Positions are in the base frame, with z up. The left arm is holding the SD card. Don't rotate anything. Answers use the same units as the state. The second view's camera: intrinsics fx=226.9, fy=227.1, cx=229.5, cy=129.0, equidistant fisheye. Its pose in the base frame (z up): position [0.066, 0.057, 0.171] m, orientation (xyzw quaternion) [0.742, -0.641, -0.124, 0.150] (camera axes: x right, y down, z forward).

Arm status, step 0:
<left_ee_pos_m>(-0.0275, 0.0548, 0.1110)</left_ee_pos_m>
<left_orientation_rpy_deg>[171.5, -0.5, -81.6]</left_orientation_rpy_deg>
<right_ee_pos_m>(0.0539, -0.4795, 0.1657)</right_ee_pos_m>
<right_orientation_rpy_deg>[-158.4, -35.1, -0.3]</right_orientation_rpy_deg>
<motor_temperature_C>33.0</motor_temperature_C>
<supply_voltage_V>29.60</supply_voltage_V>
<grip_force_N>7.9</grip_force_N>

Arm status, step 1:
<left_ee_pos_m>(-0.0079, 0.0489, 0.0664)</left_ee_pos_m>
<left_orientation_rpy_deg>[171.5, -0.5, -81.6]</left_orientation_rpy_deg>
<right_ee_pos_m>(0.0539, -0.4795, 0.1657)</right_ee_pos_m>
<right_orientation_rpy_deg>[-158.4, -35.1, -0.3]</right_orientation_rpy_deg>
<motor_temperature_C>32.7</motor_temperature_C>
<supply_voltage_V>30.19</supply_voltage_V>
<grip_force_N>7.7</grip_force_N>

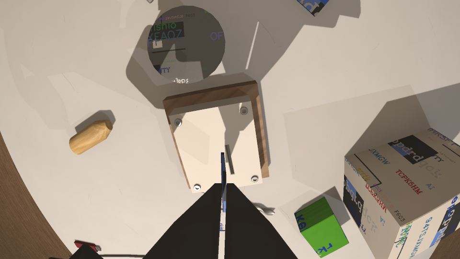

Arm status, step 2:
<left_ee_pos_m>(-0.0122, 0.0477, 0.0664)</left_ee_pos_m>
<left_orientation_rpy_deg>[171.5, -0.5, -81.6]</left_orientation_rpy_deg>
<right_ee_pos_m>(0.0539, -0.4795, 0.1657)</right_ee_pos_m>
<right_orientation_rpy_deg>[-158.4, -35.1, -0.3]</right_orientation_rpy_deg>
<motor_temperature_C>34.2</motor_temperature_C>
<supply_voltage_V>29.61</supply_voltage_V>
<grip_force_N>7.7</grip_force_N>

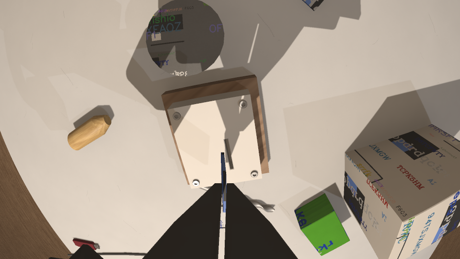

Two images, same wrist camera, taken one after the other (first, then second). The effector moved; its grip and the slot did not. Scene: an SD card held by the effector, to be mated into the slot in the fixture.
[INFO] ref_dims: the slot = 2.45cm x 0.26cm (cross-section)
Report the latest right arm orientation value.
[-158.4, -35.1, -0.3]
